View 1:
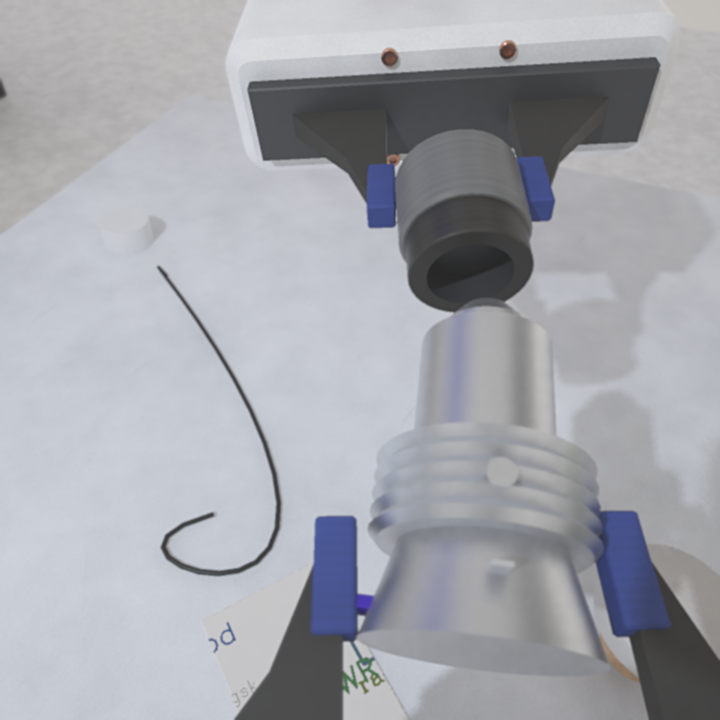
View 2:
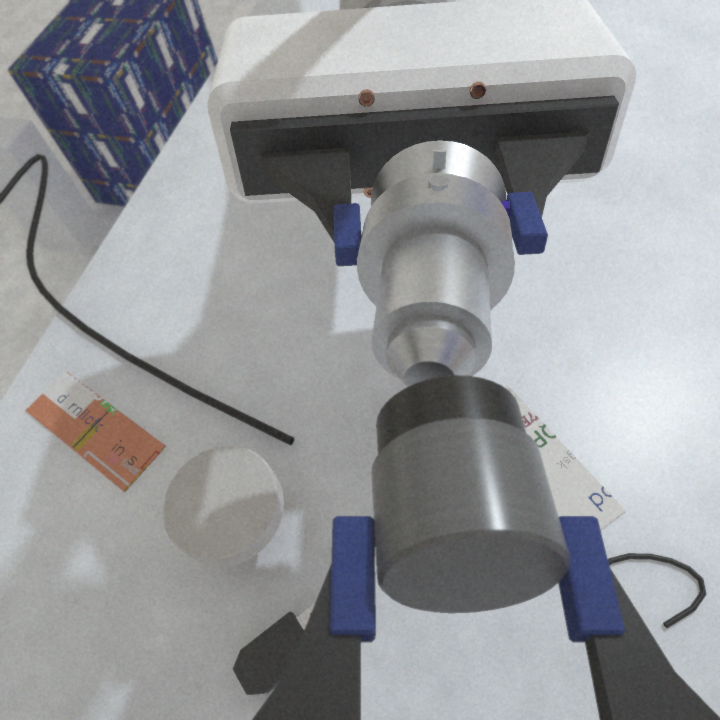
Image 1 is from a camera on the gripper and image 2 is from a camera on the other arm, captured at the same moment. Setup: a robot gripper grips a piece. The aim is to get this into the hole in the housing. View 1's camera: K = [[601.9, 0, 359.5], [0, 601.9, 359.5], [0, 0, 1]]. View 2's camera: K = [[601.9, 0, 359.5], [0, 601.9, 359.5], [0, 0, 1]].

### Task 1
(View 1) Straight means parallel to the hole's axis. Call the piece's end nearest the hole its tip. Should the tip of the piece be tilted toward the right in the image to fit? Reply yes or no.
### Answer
no
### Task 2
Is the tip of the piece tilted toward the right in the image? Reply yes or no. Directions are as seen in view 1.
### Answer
yes
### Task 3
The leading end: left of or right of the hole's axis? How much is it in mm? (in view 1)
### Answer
Right, 2 mm
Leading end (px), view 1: [486, 313]
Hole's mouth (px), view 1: [470, 275]
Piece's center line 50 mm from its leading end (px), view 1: [481, 538]
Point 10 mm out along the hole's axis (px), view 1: [475, 309]
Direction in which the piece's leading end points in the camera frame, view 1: [0.13, -0.84, 0.53]
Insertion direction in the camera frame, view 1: [-0.01, -0.83, 0.55]
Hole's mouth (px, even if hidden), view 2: [447, 420]
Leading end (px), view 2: [429, 378]
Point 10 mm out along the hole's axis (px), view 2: [441, 383]
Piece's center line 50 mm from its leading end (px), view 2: [435, 242]
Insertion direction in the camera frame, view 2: [0.03, 0.73, -0.68]
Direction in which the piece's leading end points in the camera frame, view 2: [-0.11, 0.72, -0.68]
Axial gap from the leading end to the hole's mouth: 11 mm
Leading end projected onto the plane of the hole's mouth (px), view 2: [435, 420]
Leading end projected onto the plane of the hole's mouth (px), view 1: [480, 274]
